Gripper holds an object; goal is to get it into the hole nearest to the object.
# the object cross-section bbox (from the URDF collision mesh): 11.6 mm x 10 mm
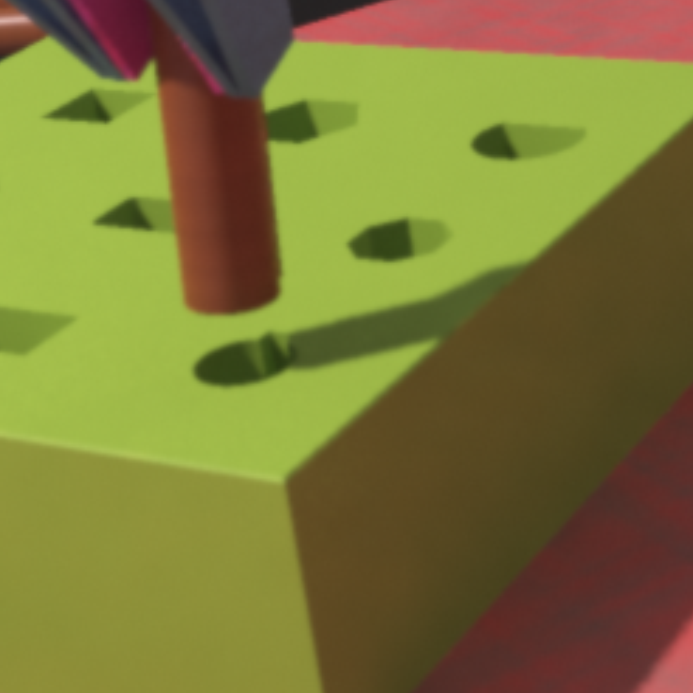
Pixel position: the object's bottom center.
(232, 298)
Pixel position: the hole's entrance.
(245, 362)
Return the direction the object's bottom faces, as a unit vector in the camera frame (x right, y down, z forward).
[0.07, 0.95, 0.31]
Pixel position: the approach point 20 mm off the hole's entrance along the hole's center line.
(212, 184)
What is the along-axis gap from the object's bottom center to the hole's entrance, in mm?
7.4
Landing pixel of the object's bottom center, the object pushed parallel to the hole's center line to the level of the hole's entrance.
(244, 362)
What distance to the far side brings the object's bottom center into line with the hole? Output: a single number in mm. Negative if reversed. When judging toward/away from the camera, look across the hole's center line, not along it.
+0.1
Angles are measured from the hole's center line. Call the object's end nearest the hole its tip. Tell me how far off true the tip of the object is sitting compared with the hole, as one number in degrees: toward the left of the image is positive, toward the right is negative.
3.5°
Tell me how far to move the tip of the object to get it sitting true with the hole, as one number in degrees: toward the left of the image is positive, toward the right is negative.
-3.5°
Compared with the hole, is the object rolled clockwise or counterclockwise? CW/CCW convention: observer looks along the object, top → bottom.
clockwise
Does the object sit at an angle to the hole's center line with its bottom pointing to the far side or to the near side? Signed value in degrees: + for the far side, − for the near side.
-2.3
